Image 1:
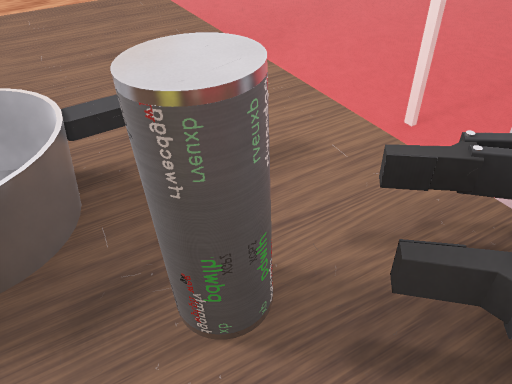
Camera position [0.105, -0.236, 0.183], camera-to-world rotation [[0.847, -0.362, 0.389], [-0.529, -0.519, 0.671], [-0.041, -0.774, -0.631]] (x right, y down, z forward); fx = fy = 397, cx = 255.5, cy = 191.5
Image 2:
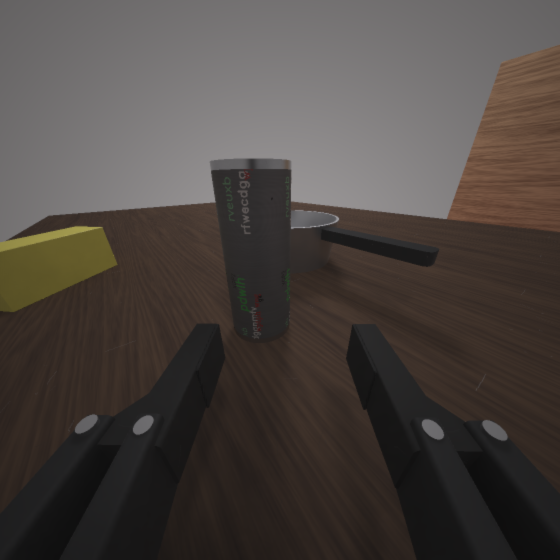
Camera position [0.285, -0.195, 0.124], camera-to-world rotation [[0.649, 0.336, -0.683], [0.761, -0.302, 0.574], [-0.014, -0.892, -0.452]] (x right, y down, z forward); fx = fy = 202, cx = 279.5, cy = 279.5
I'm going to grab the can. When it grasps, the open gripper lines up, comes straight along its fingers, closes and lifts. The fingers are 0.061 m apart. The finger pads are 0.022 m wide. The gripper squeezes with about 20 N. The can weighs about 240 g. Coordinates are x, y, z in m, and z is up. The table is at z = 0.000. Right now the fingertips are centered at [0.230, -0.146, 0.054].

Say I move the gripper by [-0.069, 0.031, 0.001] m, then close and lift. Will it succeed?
Yes
